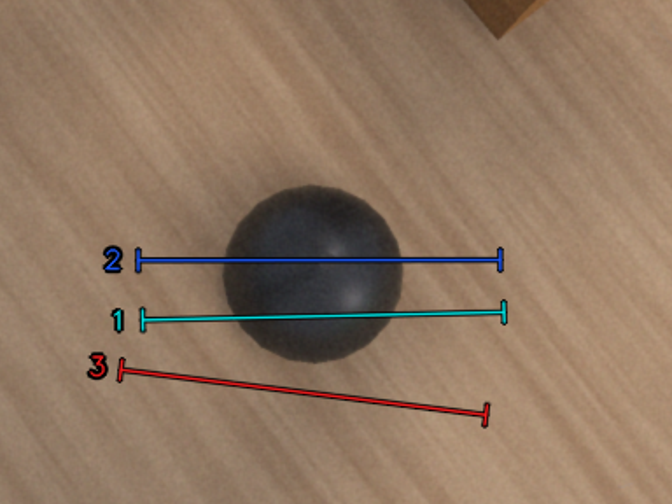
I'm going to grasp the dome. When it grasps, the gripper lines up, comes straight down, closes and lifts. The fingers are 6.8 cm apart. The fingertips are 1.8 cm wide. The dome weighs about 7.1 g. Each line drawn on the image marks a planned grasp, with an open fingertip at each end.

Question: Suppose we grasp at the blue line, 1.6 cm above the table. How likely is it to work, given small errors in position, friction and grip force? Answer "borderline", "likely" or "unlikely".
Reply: unlikely
